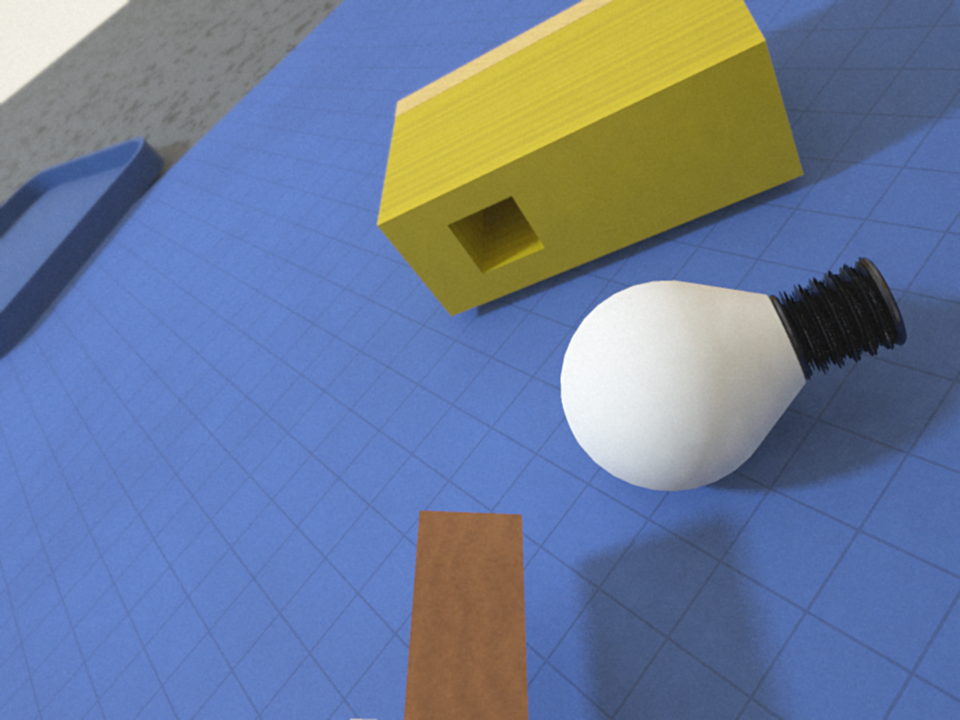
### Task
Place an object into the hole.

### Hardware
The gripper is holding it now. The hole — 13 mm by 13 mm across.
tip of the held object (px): x=468, y=537
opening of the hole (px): x=496, y=236
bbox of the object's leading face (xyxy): [419, 510, 522, 563]
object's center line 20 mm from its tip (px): x=464, y=700
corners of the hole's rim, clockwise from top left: x=447, y=225, x=511, y=195, x=544, y=247, x=482, y=273
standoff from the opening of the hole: 59.0 mm
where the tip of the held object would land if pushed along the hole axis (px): x=475, y=247
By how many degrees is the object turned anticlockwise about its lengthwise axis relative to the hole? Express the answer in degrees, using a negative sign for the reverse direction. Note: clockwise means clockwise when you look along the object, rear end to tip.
-32.6
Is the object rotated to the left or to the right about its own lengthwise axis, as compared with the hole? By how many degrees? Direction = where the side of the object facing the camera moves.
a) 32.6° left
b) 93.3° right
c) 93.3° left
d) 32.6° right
d
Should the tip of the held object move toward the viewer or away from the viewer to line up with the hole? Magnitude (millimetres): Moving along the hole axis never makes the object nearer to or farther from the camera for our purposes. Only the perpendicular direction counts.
toward, 2.5 mm
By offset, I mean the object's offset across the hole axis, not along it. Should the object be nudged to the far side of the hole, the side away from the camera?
No
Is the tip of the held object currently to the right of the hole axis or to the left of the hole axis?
left
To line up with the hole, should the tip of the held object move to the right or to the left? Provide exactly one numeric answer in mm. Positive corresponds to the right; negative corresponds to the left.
3.8
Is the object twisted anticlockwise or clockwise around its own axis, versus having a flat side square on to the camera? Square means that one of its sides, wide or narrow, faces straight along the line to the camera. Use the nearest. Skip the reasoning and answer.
clockwise
